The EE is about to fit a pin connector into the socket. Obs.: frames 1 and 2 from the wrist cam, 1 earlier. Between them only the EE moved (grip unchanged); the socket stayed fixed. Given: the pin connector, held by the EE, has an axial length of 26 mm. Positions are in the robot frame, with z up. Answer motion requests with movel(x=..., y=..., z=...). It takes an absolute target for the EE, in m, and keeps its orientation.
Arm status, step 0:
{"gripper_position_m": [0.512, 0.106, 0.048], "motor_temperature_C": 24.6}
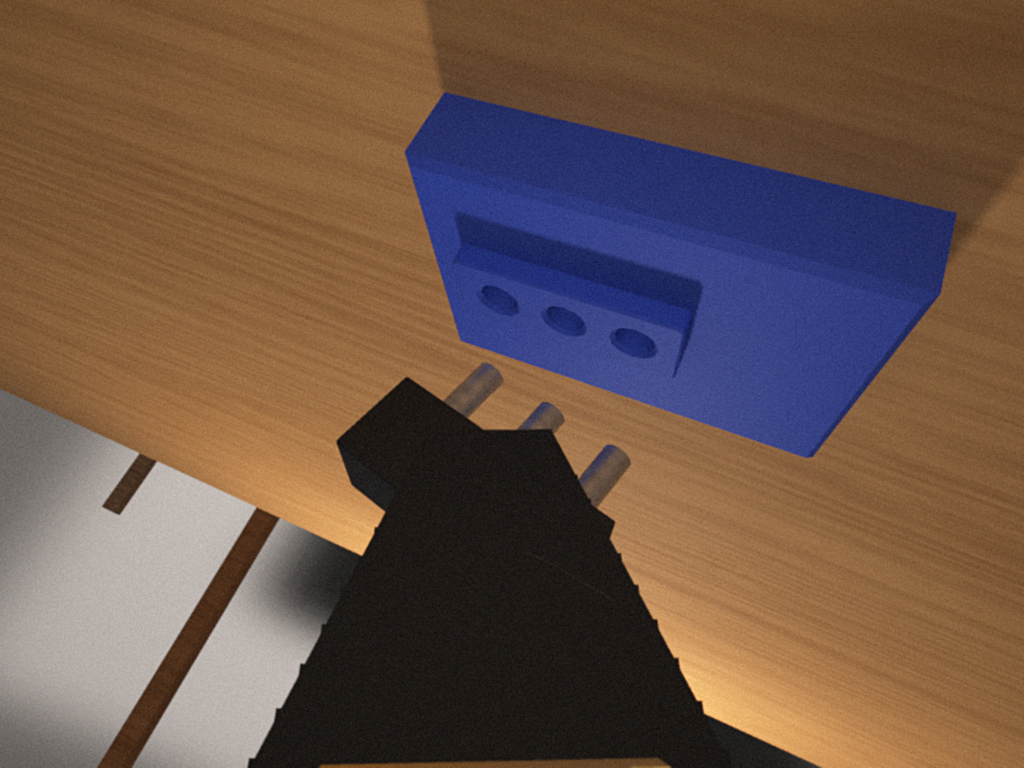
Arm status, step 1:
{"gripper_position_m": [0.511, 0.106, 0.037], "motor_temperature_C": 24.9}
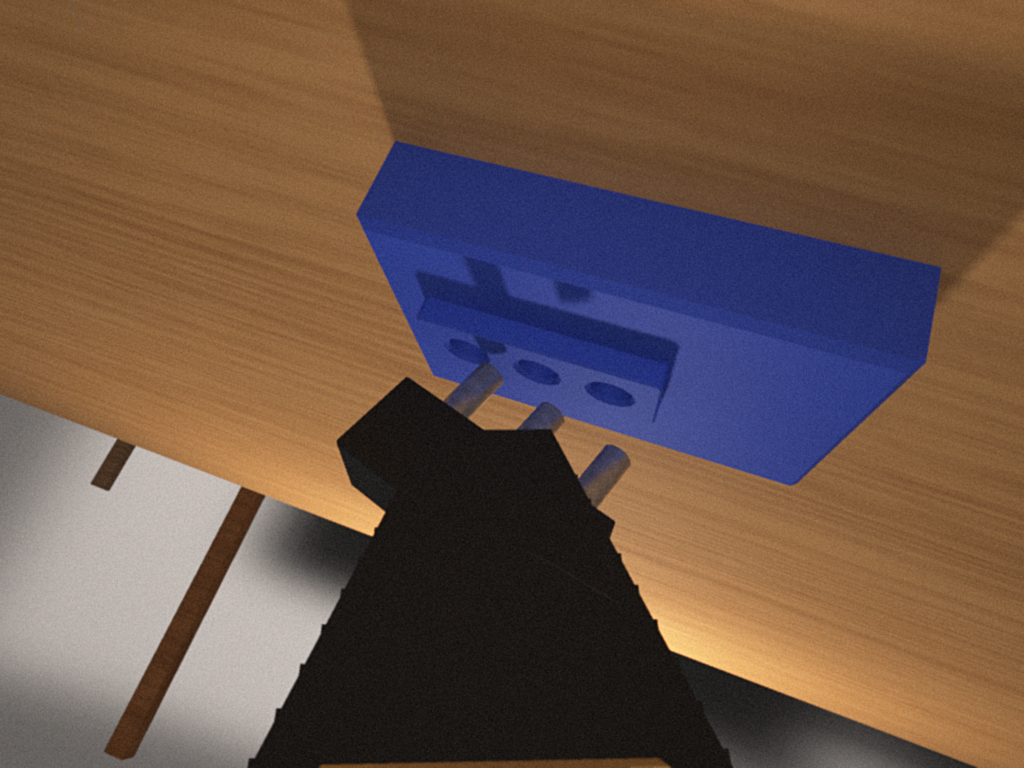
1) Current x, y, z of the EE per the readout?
[0.511, 0.106, 0.037]
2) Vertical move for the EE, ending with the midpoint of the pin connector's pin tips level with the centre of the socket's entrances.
movel(x=0.511, y=0.106, z=0.031)
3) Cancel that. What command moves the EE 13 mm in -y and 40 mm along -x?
movel(x=0.471, y=0.093, z=0.037)
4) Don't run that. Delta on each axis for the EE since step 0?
[-0.001, 0.000, -0.011]
